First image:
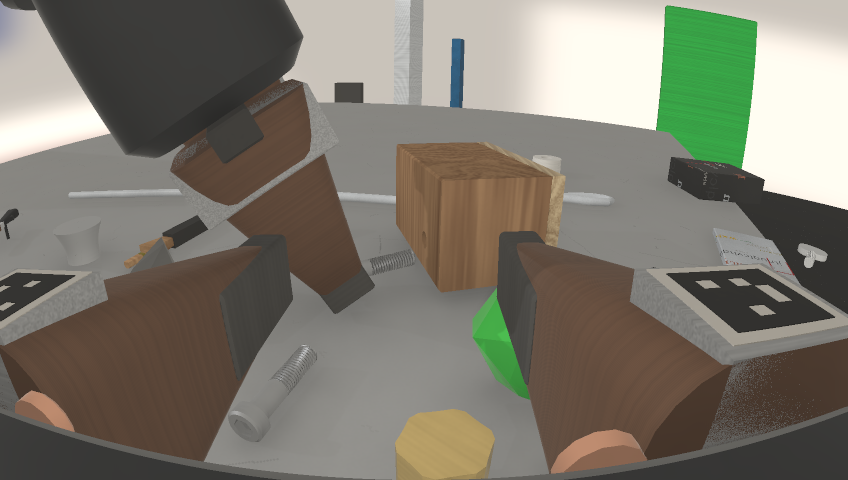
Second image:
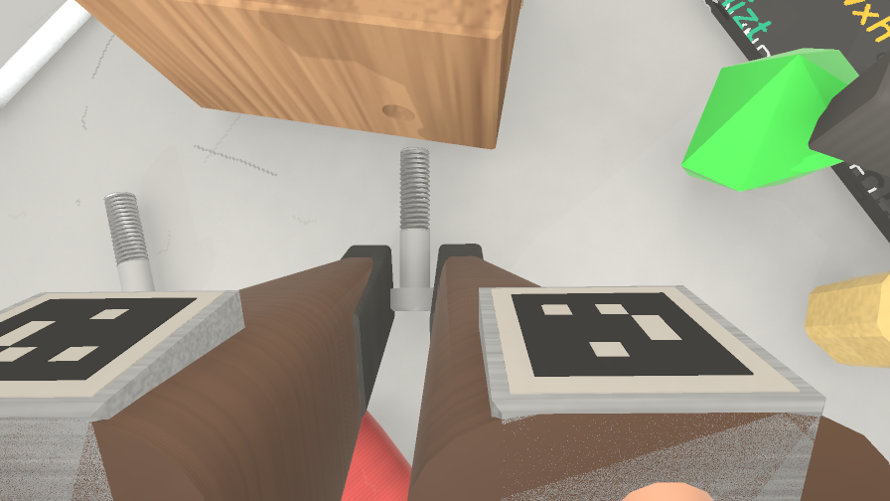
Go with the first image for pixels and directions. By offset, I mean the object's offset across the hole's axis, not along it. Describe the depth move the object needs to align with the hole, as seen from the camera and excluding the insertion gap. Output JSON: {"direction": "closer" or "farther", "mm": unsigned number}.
{"direction": "farther", "mm": 2}
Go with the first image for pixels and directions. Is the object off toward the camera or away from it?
toward
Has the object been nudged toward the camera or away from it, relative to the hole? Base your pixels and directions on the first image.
Toward it
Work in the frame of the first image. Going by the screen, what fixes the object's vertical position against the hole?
Bring it higher
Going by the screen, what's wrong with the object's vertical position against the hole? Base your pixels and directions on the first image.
It's low
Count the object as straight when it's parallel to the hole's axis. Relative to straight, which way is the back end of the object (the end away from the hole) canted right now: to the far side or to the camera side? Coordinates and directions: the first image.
Camera side
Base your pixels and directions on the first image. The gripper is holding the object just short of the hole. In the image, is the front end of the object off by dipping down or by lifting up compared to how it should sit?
up
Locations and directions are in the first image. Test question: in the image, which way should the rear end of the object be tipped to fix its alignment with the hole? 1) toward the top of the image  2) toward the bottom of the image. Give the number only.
1
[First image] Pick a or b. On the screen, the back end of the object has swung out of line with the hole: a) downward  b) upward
a
